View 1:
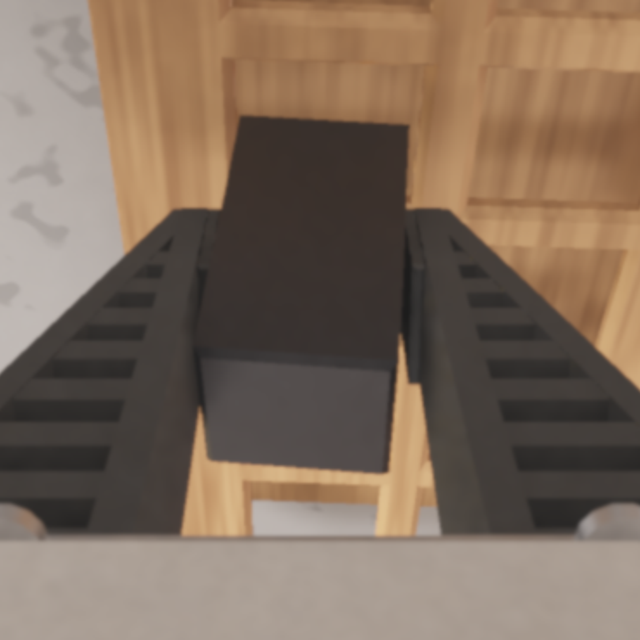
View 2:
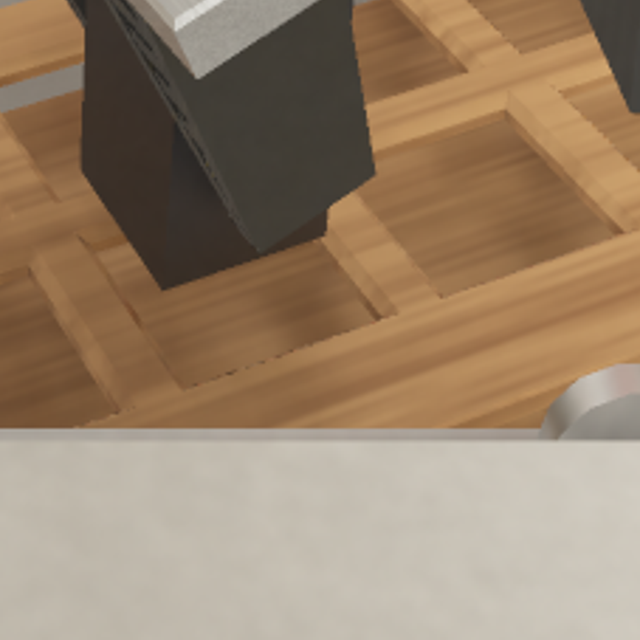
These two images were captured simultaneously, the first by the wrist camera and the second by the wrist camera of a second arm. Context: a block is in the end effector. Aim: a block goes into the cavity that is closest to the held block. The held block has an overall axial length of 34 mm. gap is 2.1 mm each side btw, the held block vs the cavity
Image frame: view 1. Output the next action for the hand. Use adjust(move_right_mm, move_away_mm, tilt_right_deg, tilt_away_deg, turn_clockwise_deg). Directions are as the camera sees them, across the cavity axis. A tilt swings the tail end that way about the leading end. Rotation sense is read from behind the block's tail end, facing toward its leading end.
adjust(0.2, 4.2, 3, -1, 1)

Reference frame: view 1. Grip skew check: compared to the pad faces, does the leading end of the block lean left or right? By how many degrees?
Right, 5.1 degrees
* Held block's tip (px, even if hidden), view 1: (324,176)
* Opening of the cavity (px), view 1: (326,142)
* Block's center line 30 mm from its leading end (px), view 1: (299,388)
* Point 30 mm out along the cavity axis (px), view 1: (321,328)
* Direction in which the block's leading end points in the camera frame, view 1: [0.09, -0.71, 0.70]
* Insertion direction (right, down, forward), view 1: [0.03, -0.70, 0.71]
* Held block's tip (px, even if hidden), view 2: (200,207)
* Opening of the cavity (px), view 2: (233,271)
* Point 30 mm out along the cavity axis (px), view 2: (240,49)
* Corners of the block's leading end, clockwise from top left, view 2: (89,177), (233,131), (315,238), (165,289)
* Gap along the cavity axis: 10.8 mm
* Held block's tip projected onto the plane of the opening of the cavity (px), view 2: (198,284)
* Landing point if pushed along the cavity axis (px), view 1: (326,116)
